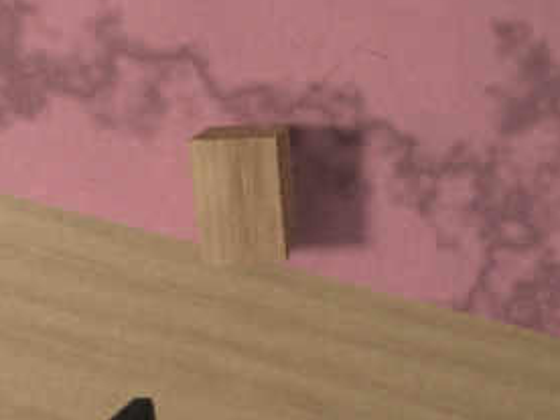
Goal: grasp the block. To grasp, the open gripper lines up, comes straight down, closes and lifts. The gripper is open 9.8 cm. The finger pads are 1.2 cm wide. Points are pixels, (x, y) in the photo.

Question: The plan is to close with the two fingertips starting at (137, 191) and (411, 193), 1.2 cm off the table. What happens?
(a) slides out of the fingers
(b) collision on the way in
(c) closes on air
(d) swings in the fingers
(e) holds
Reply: e
